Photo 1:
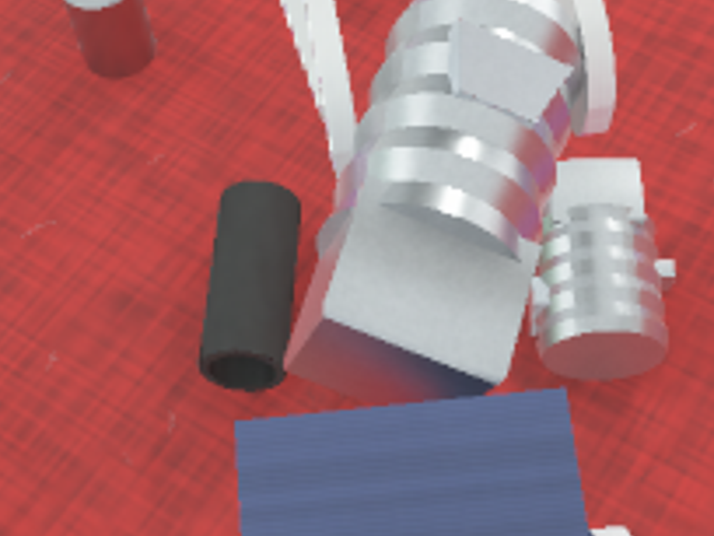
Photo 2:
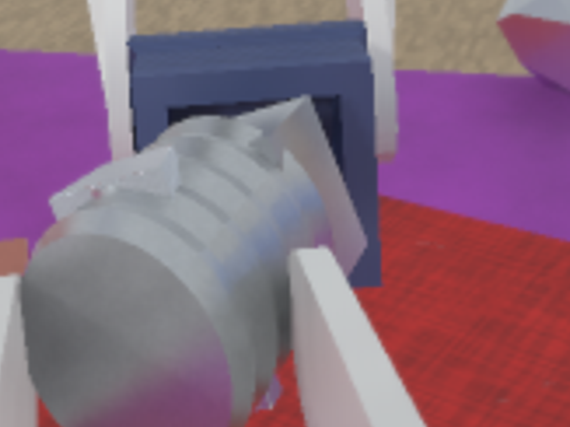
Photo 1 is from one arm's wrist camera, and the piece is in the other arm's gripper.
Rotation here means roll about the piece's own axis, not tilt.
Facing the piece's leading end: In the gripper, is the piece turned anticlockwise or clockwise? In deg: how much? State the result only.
19° clockwise
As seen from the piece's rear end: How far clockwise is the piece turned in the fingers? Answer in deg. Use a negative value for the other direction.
-19
